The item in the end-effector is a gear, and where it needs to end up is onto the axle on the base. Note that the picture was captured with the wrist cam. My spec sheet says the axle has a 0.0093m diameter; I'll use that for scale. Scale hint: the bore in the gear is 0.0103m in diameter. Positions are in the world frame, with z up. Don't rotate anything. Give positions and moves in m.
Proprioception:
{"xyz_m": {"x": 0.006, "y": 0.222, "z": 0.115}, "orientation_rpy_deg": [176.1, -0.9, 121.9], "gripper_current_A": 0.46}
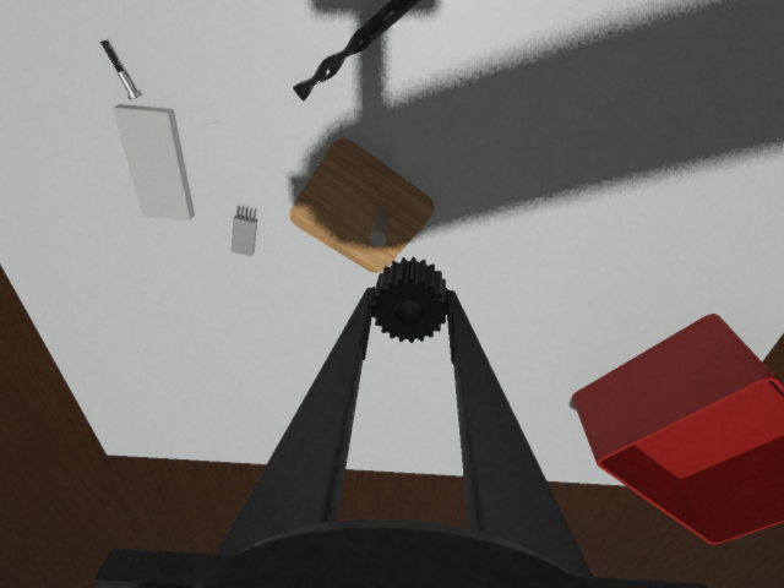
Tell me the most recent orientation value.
[176.1, -0.9, 121.9]
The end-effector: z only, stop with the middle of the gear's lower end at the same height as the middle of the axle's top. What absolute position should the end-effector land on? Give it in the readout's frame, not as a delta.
{"x": 0.006, "y": 0.222, "z": 0.038}
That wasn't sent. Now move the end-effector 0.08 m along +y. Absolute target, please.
{"x": 0.006, "y": 0.302, "z": 0.115}
